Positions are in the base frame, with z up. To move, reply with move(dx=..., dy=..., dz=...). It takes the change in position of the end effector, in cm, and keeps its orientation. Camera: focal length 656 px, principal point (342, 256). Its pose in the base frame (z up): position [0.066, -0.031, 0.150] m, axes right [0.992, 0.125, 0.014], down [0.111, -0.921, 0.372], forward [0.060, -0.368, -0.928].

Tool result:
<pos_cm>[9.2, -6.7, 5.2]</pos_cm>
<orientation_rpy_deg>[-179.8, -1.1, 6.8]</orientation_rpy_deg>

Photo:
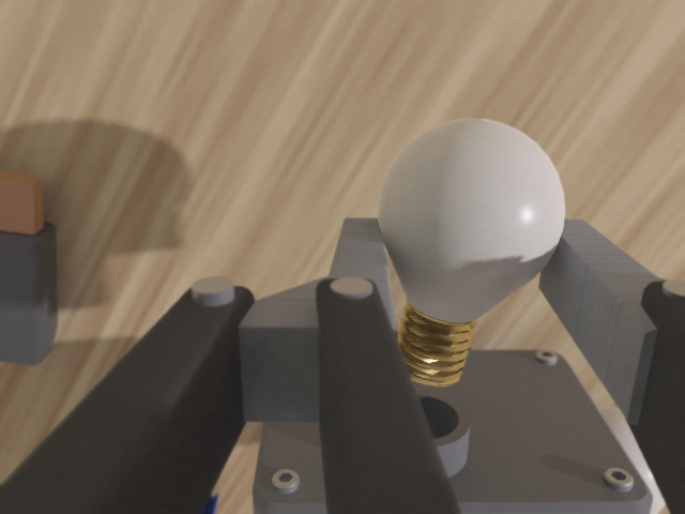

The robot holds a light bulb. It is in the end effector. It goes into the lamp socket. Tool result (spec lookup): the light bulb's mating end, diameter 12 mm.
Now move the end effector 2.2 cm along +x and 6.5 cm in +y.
move(dx=2.2, dy=6.5, dz=0.0)
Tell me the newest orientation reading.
[-179.8, -1.1, 6.8]
